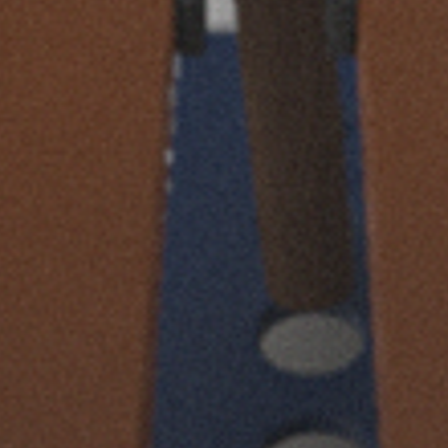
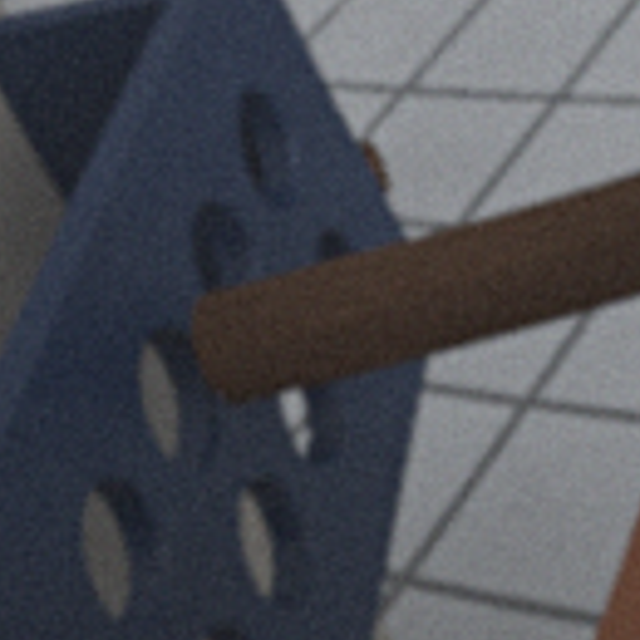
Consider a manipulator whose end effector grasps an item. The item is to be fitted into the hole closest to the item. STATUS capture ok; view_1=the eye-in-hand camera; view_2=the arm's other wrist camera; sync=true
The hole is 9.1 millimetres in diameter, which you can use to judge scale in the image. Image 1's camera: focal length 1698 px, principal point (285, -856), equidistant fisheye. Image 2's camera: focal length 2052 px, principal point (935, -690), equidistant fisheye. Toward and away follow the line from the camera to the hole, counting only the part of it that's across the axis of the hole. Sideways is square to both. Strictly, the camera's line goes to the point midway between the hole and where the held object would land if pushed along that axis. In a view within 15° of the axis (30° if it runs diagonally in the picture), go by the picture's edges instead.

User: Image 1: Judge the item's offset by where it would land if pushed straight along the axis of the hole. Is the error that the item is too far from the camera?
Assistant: Yes
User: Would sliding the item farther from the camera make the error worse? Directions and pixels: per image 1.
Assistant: Yes
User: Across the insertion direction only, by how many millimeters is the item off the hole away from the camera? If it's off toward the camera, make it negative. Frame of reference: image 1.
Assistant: +4.4 mm
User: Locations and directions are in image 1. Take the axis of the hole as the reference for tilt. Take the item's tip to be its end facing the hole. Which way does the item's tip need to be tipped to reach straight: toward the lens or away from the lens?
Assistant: Away from the lens, by 4°.
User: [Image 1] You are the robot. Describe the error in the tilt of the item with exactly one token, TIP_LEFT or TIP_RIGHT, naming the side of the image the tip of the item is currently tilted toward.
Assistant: TIP_RIGHT
